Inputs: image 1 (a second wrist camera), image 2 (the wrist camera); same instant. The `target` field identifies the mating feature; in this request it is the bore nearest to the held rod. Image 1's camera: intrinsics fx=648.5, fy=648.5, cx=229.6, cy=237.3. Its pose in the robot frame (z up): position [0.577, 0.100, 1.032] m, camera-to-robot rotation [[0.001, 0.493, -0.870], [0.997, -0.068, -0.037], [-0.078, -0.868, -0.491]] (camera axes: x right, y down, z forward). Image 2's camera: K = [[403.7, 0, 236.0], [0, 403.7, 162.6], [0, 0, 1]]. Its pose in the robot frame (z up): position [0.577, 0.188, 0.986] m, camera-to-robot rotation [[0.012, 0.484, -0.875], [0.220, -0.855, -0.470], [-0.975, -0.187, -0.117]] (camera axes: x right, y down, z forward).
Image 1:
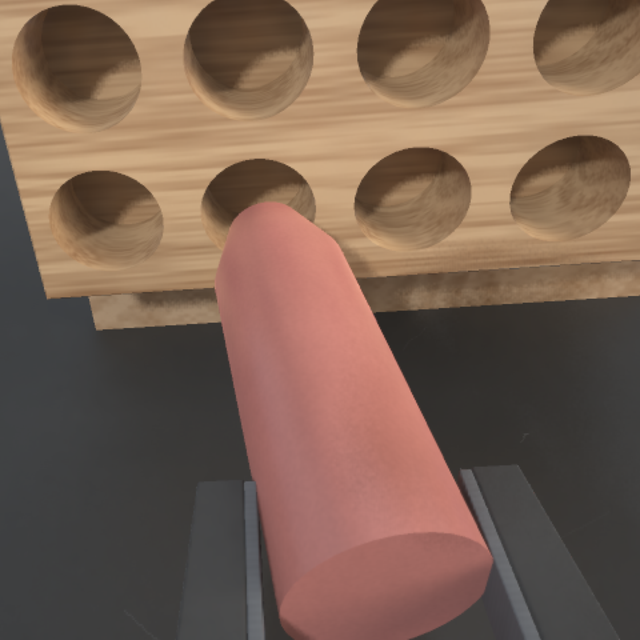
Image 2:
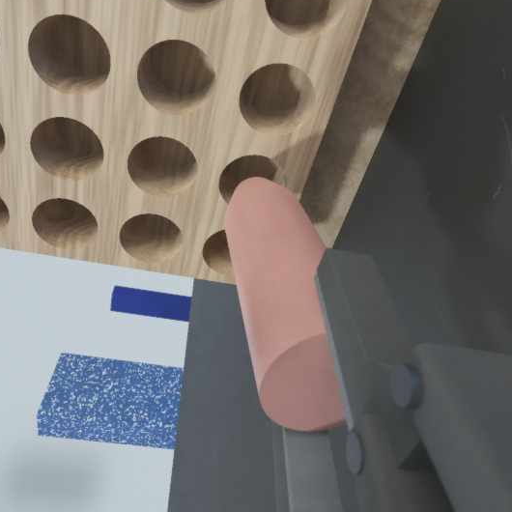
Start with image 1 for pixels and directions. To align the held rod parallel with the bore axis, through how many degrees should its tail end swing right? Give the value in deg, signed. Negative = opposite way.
-8
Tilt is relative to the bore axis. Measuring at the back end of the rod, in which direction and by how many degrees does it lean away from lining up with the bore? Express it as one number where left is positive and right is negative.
-8°
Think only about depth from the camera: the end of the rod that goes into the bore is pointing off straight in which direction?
Toward the camera
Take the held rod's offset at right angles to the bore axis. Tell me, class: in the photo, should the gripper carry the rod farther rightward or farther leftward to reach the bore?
It should carry it farther leftward.
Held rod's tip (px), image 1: [265, 234]
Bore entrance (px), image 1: [258, 212]
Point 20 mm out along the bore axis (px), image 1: [261, 253]
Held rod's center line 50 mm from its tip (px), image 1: [320, 396]
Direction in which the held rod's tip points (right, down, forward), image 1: [-0.14, -0.56, 0.82]
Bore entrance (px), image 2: [252, 184]
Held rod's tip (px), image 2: [255, 197]
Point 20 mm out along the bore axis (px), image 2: [255, 212]
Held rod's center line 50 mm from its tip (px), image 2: [286, 278]
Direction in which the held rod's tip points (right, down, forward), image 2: [-0.13, -0.38, 0.91]
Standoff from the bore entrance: 1.16 cm
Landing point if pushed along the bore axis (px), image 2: [253, 182]
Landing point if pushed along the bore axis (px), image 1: [263, 212]
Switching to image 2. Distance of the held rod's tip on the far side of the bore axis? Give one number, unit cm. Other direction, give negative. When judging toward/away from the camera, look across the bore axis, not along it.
-0.13
